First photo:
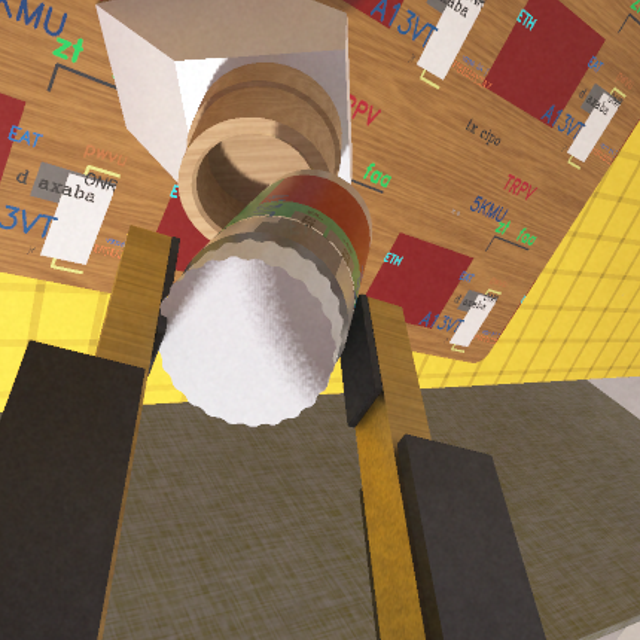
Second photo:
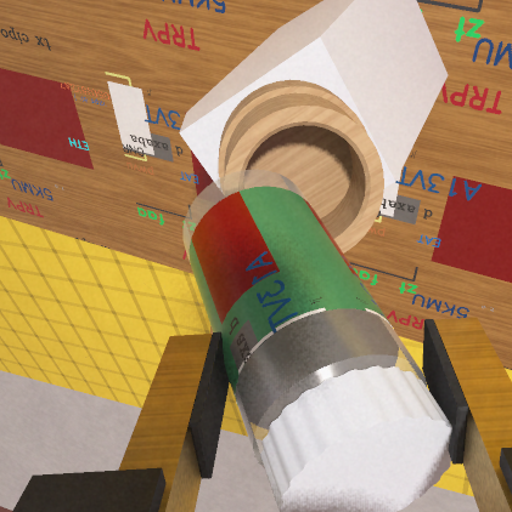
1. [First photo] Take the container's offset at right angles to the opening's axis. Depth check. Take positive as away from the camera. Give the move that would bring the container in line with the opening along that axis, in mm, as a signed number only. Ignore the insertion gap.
-0.8
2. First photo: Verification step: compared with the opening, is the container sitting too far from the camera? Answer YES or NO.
YES
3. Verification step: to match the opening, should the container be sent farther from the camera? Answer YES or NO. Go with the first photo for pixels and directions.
NO
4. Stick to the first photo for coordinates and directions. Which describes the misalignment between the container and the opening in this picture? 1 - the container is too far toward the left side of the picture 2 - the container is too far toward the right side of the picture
2
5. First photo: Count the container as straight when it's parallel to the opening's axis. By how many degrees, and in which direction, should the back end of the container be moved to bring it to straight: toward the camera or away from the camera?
16°, away from the camera
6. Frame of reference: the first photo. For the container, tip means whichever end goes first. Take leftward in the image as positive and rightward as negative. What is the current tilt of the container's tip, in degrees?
-8°
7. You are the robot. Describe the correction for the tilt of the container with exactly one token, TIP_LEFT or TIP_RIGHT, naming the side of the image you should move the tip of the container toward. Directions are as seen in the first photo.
TIP_LEFT
